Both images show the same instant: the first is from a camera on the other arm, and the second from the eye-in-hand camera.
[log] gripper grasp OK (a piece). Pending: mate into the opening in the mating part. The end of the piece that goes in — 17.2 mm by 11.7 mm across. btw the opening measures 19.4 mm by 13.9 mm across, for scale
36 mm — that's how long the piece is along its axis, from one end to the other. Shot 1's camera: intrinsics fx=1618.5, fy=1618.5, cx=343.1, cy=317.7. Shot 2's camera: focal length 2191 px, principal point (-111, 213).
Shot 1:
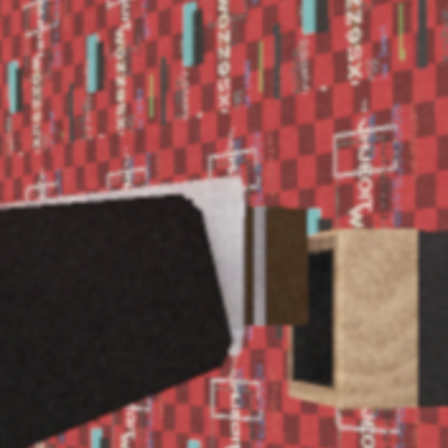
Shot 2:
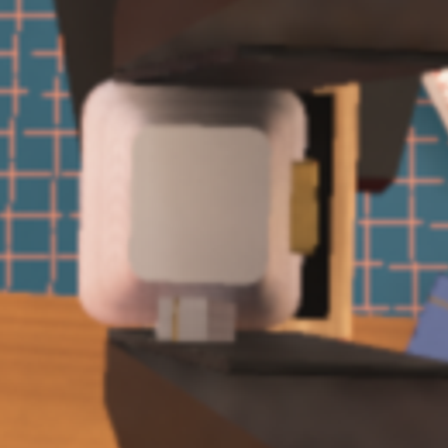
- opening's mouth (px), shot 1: (312, 318)
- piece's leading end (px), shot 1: (290, 268)
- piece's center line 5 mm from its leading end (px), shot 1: (242, 267)
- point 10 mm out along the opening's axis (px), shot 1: (217, 318)
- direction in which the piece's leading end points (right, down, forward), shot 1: [0.97, 0.01, 0.25]
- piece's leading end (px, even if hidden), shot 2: (189, 204)
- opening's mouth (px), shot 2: (249, 203)
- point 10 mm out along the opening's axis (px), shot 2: (256, 203)
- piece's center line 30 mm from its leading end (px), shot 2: (197, 204)
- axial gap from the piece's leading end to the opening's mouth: 2.3 mm
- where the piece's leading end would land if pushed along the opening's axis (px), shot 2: (188, 204)
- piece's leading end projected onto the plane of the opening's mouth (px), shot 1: (311, 268)
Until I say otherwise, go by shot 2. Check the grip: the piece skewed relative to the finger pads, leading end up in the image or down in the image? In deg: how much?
0°
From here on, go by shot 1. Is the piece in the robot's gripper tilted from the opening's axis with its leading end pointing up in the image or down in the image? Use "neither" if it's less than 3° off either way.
neither
